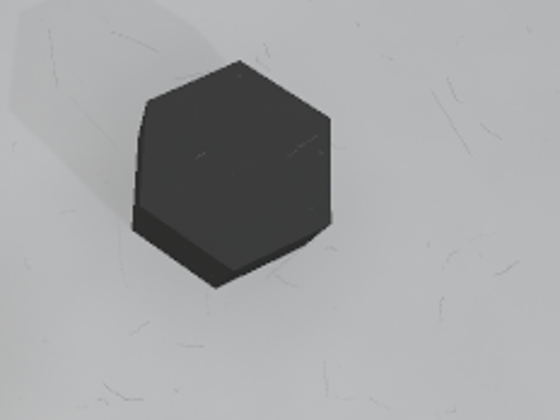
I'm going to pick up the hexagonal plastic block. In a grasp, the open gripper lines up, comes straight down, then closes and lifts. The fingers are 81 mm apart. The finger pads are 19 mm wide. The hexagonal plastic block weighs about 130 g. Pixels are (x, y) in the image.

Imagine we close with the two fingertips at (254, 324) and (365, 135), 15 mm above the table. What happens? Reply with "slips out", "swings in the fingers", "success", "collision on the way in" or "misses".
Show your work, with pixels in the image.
Way in: clear.
The fingers overlap it by 27 mm from their tips.
They meet a corner or a slope.
That's too steep for friction to hold.
Answer: slips out
